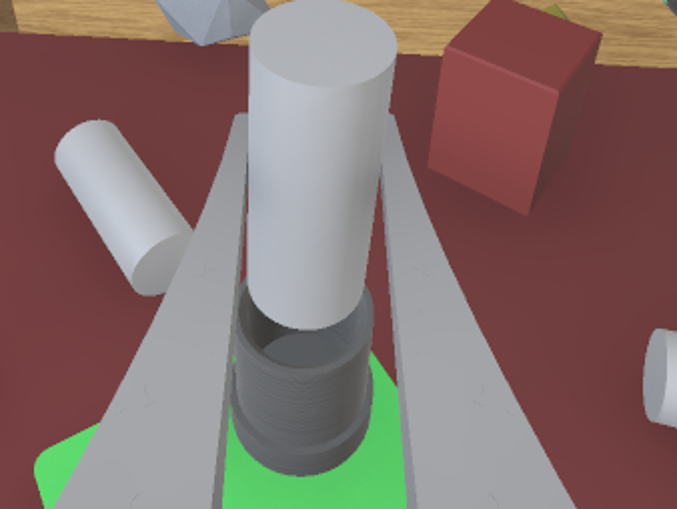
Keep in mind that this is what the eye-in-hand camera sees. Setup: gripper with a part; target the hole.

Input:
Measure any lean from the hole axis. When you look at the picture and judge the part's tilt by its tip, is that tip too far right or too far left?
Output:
The tip is too far left.

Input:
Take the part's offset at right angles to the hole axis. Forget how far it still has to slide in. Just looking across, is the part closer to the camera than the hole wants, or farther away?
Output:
closer

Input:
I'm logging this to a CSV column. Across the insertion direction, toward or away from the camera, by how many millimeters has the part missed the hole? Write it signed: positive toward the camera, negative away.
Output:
11.9
